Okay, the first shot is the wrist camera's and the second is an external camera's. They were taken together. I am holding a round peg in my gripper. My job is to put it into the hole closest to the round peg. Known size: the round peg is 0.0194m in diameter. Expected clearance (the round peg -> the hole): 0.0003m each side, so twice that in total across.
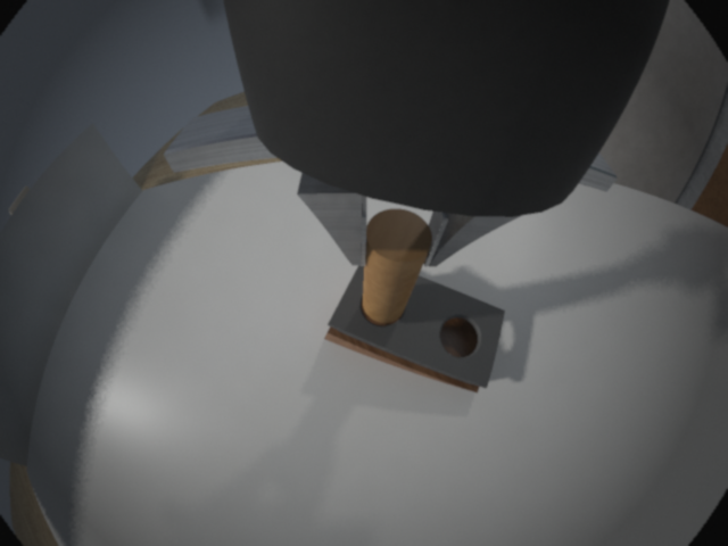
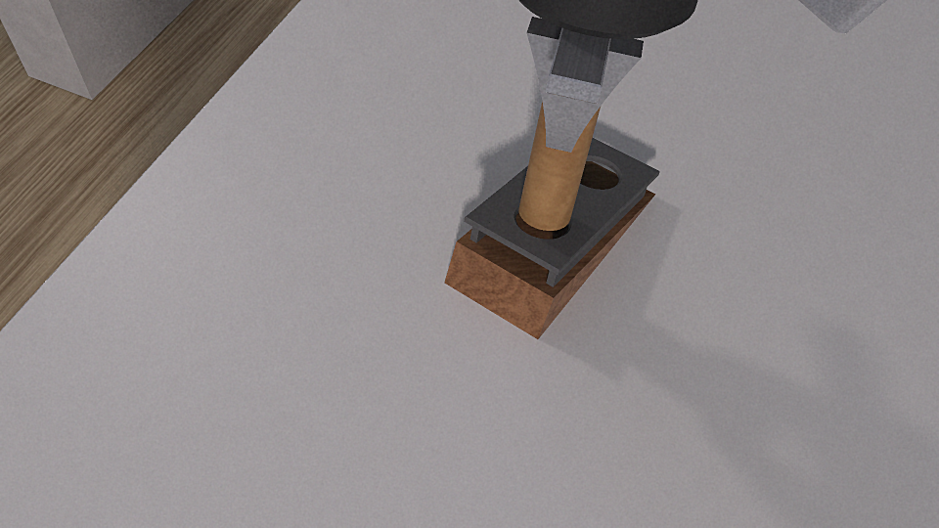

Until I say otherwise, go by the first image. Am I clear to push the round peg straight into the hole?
Yes. It's lined up and straight, so slide it straight in.
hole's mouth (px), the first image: x=383, y=304
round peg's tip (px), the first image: x=384, y=302
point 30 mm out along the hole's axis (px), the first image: x=390, y=273
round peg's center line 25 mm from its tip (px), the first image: x=390, y=276
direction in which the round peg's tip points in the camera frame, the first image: [0.01, 0.48, 0.88]
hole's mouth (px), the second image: x=542, y=219
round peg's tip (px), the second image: x=544, y=213
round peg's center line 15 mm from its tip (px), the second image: x=552, y=181
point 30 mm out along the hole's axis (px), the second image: x=558, y=155
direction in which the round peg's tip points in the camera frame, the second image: [-0.12, 0.72, 0.68]
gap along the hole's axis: 3.1 mm
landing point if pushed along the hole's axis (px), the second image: x=543, y=219
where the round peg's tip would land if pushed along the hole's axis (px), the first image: x=383, y=305
